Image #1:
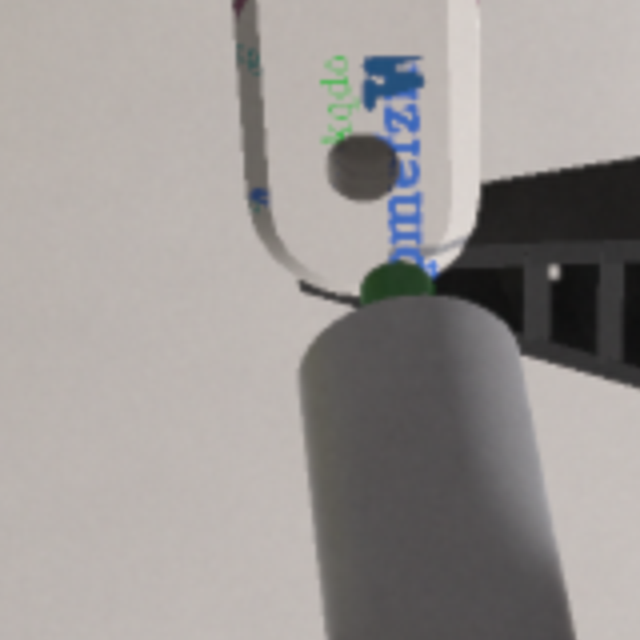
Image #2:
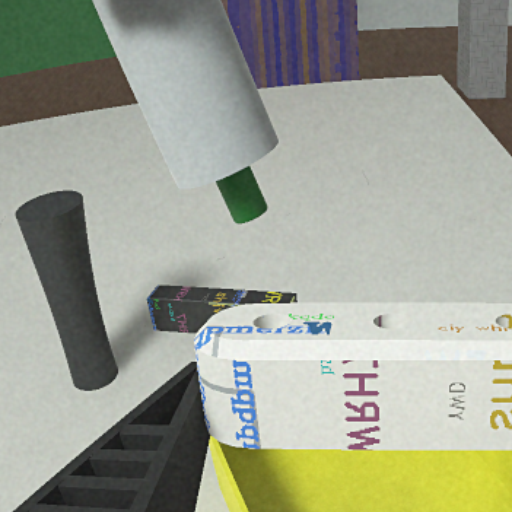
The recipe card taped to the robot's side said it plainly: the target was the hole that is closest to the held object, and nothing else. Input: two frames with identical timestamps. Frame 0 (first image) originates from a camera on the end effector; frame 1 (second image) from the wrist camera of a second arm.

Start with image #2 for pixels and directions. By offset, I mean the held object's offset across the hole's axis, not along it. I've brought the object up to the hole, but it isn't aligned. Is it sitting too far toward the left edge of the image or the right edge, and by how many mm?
The left edge, 1.7 mm
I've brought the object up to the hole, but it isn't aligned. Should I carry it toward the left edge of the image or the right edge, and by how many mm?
The right edge, 1.7 mm
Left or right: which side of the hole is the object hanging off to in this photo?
left
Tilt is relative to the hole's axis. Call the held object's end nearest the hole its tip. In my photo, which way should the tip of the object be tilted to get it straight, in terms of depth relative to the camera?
Toward the camera
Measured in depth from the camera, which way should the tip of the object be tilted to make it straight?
Toward the camera
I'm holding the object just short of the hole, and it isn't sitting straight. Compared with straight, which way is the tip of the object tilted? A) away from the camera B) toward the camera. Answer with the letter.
A
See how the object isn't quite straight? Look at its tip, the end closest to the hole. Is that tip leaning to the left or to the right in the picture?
Right
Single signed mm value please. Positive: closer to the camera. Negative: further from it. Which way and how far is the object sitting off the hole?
2.7
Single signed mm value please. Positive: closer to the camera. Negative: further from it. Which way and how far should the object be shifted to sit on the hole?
-2.7
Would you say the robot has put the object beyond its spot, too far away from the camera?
No
